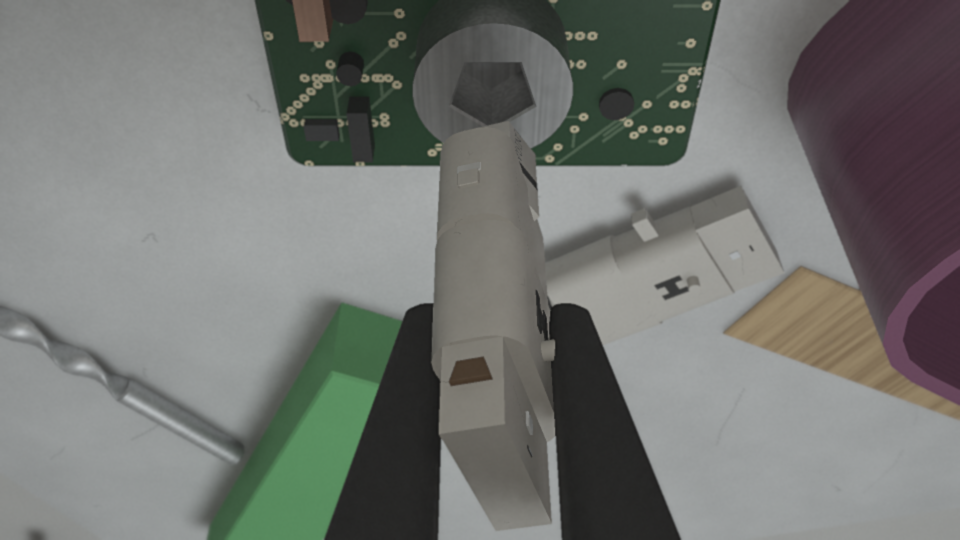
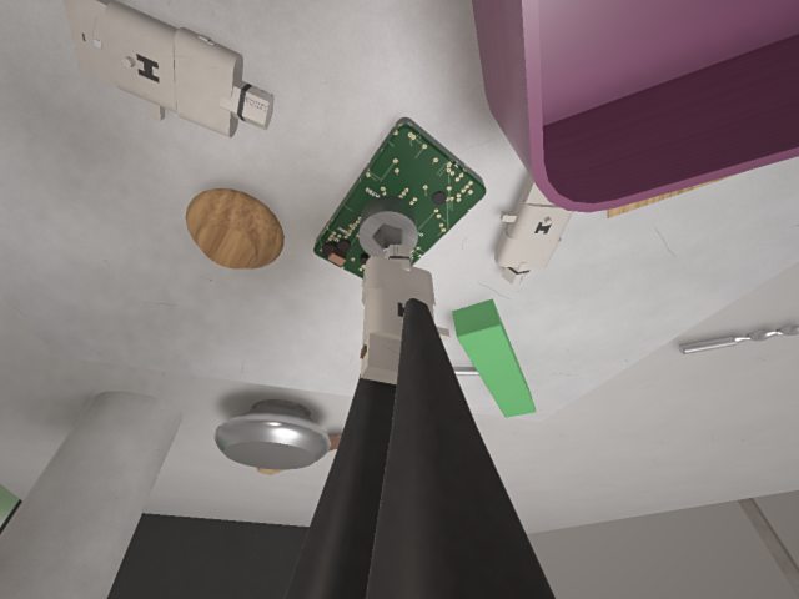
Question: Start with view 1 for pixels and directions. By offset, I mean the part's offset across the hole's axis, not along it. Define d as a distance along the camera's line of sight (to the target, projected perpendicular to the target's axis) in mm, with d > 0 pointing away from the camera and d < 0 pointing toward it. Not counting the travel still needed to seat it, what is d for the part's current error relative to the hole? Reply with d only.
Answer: 4.6

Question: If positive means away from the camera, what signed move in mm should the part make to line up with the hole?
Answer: -4.6 mm

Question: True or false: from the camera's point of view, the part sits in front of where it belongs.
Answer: False

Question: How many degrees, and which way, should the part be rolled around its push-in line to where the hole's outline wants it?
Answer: 16° clockwise.
